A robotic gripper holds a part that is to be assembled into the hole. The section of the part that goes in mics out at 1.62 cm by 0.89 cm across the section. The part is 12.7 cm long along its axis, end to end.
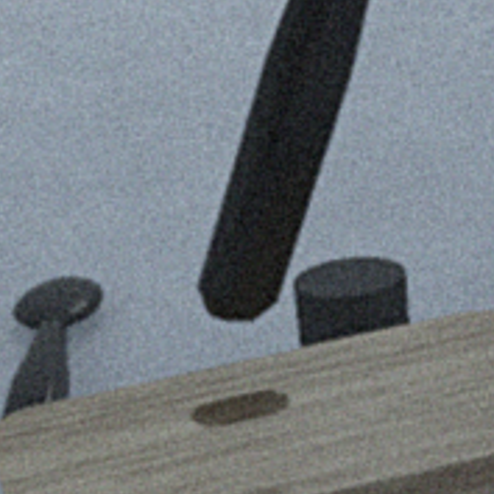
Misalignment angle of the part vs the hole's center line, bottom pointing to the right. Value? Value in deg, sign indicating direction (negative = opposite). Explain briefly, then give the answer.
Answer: Bottom at [230, 315]
50 mm back along its center line: [323, 21]
If it were straight, that would be at [191, 14]
The difference has a component of 130.9 px to the right
At about 6.45 px/mm, that's 130.9 / 6.45 = 20.3 mm
Its tail end leans asin(20.3 / 50) = 24° that way, so its bottom points to the left
Final answer: -24
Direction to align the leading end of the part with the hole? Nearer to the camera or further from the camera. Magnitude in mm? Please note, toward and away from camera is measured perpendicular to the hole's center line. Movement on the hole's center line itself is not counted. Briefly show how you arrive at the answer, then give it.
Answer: Bottom at [230, 315], hole at [240, 408]
Gap along the axis ≈ 20.4 mm
Pushed straight in, it lands at [244, 422]
Its miss has a component of 14.6 px nearer to the camera
Scale that way ≈ 2.34 px/mm
Offset = 14.6 / 2.34 = 6.2 mm
Final answer: Further, 6.2 mm
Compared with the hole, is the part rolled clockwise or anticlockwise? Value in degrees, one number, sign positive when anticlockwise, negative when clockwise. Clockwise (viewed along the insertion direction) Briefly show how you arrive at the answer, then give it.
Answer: Across its bottom, its midline runs from [209, 315] to [251, 315]
Matched to the hole, that would run from [204, 310] to [256, 320]
So it's rolled about 25° anticlockwise
Final answer: 25
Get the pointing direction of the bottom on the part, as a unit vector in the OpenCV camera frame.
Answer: [-0.27, 0.86, 0.43]
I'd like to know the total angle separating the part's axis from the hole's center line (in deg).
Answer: 24°
